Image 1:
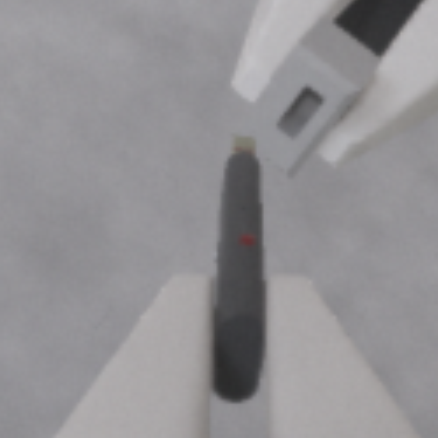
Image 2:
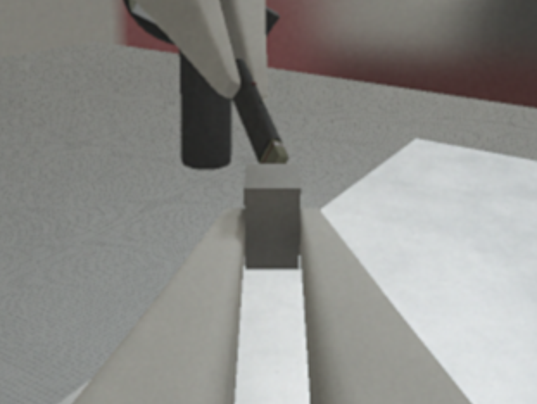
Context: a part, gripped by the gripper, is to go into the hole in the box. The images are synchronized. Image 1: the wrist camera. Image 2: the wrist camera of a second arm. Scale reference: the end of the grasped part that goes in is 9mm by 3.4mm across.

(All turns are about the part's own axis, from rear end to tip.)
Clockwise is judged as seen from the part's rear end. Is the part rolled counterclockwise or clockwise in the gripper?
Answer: Clockwise

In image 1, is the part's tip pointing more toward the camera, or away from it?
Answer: Away
